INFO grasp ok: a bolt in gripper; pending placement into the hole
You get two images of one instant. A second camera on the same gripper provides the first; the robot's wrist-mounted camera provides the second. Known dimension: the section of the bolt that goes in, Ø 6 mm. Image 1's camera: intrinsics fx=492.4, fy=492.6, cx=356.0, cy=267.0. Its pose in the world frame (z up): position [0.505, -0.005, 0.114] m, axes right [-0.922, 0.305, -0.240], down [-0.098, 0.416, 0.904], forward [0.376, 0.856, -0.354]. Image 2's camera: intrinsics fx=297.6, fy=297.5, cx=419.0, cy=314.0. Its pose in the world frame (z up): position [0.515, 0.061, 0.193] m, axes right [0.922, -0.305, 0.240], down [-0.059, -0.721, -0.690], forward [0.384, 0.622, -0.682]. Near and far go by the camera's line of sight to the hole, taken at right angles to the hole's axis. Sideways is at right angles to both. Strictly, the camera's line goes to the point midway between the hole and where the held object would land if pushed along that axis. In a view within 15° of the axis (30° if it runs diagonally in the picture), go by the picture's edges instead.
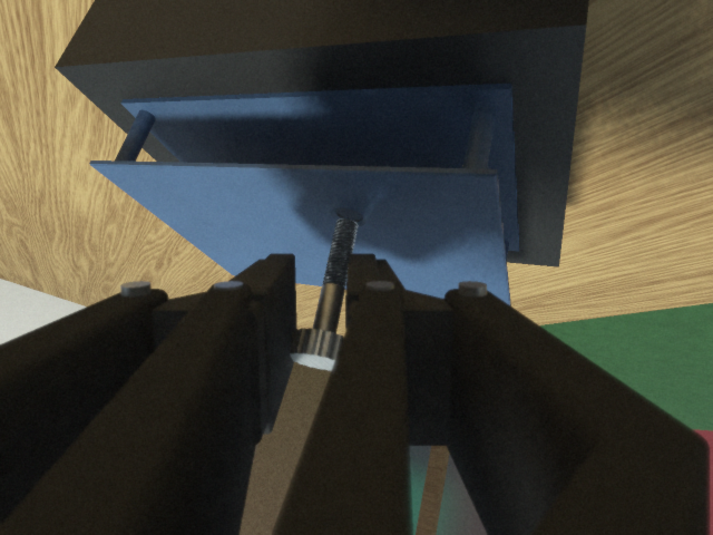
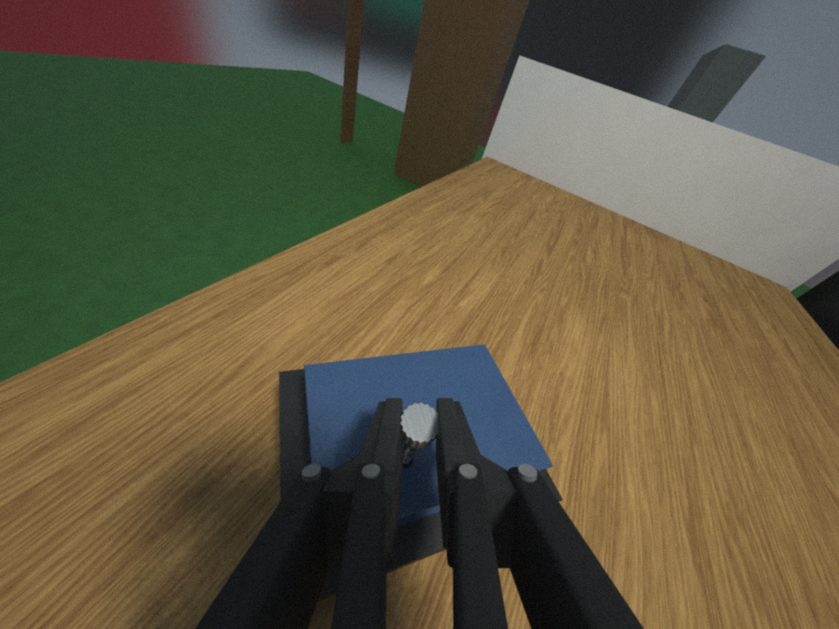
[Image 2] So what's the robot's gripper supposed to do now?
Swing the bolt's back end 2.1° right and 3.6° to the far side, pivoting on its tip. Then guide it straight in.
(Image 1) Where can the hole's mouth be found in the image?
(348, 217)
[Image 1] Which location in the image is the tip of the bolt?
(347, 223)
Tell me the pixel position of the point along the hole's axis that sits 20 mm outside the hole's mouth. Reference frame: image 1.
(328, 287)
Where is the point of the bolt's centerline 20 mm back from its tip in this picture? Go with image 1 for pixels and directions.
(332, 293)
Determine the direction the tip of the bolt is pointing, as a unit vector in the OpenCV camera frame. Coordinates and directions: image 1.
[0.18, -0.90, 0.39]
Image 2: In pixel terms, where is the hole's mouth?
(405, 458)
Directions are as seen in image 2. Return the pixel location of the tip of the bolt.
(405, 456)
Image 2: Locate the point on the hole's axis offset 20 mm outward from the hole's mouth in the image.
(415, 440)
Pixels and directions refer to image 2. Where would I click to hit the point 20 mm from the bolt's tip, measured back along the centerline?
(413, 439)
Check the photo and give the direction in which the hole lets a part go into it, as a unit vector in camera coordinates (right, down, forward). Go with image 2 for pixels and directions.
[-0.24, 0.69, 0.68]
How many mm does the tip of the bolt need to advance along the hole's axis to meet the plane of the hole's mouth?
1.5 mm
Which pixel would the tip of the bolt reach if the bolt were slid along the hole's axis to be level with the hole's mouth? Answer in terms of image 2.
(405, 457)
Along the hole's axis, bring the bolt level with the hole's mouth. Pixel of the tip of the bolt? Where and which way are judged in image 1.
(348, 218)
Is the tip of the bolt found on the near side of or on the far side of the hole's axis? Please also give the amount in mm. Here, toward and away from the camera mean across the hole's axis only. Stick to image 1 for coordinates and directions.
0.3 mm to the far side
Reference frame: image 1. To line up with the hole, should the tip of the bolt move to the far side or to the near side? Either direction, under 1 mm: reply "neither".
neither
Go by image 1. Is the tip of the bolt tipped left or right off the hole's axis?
left
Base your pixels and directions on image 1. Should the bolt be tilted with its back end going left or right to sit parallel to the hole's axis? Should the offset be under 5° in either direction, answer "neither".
neither
